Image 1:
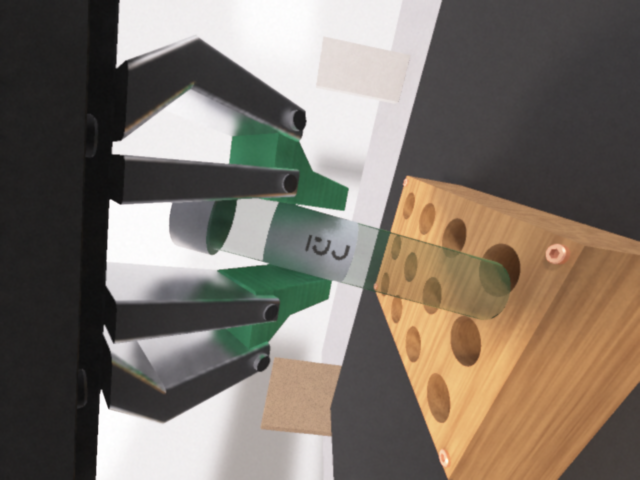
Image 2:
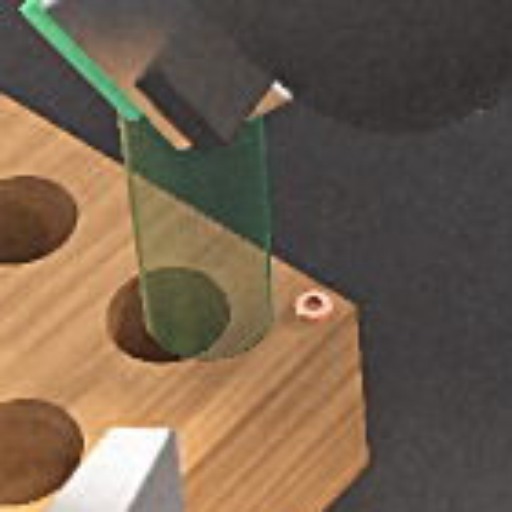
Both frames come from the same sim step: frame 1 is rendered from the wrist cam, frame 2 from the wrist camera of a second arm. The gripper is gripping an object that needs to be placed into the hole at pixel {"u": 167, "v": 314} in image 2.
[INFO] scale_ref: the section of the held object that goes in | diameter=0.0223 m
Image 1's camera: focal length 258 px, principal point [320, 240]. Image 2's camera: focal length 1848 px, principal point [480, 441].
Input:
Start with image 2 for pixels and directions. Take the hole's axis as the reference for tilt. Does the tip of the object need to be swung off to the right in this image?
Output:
Yes.
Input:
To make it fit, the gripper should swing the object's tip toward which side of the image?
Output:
Right
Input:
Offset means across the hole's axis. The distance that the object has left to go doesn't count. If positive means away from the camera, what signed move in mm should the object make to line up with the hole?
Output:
+13.5 mm
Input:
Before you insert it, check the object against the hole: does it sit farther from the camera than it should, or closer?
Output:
Closer
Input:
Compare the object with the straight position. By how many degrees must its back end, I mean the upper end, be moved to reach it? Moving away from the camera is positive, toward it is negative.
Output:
-5.3°
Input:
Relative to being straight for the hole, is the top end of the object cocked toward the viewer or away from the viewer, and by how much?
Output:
Away from the viewer, 5.3°
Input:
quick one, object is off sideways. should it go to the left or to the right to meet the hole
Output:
to the left
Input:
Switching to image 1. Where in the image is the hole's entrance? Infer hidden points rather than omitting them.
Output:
[497, 269]
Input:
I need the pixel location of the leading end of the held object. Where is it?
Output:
[487, 290]
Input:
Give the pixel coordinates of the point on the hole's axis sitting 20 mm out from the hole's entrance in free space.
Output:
[453, 262]
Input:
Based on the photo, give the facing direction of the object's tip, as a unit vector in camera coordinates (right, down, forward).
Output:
[0.96, 0.27, 0.08]
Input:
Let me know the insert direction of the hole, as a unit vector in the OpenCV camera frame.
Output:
[0.99, 0.16, 0.07]
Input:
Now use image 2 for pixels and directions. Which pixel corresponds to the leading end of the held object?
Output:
[209, 317]
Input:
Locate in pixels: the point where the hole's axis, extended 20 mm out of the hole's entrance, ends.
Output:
[152, 241]
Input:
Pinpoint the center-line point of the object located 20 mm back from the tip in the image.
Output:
[202, 232]
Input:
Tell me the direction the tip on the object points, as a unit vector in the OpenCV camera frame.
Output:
[-0.04, 0.66, 0.75]
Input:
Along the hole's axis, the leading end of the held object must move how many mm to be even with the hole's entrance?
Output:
13.0 mm
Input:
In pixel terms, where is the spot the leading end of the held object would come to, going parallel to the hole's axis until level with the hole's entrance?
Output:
[218, 363]
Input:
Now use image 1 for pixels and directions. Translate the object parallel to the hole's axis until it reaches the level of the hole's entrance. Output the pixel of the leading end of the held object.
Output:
[520, 295]
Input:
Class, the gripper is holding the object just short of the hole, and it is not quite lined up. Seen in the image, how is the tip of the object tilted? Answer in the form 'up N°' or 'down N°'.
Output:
down 6.3°
